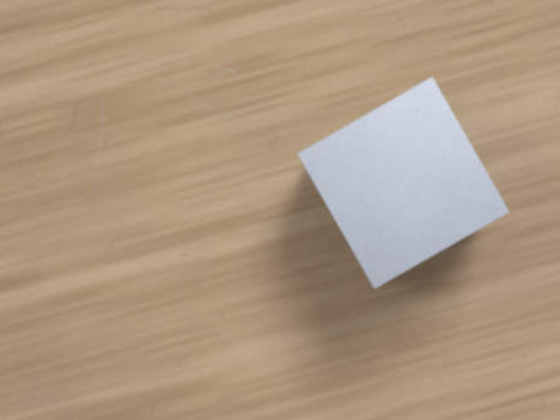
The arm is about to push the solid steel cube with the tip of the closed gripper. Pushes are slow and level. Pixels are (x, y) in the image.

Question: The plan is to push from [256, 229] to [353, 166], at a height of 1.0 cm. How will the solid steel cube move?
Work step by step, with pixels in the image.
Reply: In the image, it goes mostly right.
The center of mass is at [398, 186].
The push's line passes above the center of mass.
Pushing right, above the center of mass, turns it clockwise.
Answer: It slides, and turns clockwise by about 30° (seen from above).
